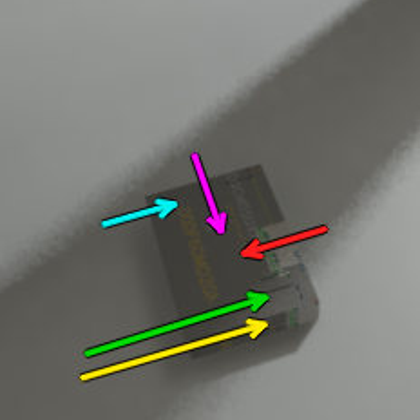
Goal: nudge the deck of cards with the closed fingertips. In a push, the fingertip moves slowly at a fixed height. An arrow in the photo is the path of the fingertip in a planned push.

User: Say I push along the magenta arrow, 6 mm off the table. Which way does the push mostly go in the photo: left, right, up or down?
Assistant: down

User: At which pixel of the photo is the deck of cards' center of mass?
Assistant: [228, 255]

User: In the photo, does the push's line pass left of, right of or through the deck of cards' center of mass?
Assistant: Through it

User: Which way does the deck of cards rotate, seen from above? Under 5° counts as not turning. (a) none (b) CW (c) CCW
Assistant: a
